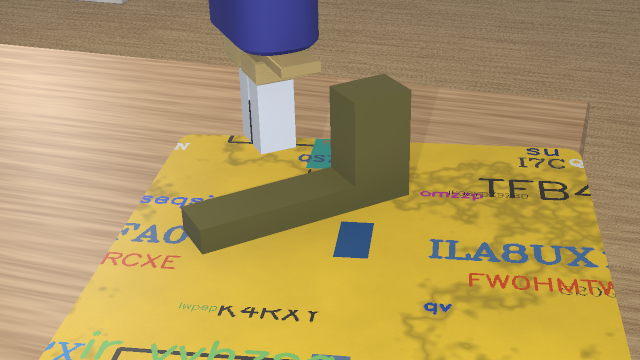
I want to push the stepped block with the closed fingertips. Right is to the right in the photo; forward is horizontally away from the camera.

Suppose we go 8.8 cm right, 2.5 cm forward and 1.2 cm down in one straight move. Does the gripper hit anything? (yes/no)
yes
